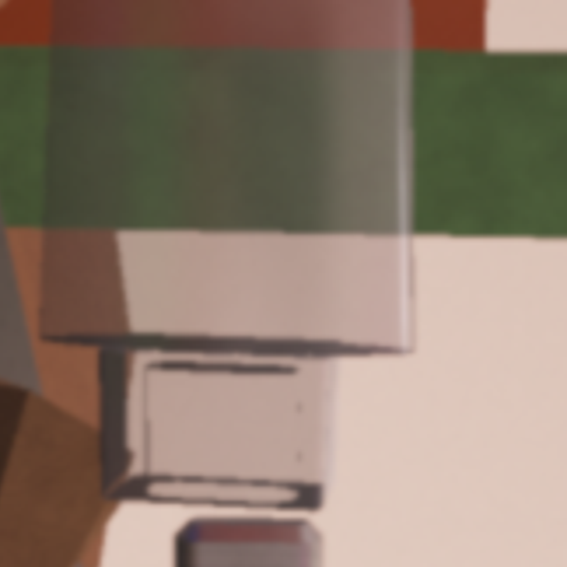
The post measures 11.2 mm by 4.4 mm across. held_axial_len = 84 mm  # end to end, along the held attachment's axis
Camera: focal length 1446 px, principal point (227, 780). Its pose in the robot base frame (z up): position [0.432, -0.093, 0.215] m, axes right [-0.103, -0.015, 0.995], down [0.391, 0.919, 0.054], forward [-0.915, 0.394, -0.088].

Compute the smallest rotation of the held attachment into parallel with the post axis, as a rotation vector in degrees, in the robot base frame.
[0, 0, 0]

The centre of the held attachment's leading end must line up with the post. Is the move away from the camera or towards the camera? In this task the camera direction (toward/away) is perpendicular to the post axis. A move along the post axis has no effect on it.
towards

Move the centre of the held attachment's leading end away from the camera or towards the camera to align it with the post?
towards

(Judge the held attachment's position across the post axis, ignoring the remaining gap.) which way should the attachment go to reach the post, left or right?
right

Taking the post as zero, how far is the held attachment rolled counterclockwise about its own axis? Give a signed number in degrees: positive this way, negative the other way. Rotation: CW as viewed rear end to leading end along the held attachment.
-10.7

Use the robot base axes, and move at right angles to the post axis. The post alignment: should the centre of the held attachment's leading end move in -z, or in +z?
+z

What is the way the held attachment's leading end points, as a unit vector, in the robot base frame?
[-0.02, 1.00, 0.00]

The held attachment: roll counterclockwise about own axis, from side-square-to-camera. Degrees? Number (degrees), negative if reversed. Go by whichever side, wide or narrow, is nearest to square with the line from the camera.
-9.7

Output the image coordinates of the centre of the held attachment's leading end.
(221, 491)

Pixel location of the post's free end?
(249, 520)

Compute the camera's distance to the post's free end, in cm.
10.9 cm

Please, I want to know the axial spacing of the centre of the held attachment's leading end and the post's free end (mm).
0.1 mm

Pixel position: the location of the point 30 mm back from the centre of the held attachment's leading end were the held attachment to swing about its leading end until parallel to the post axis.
(226, 71)

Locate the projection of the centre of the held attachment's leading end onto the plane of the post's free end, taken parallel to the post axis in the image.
(221, 493)
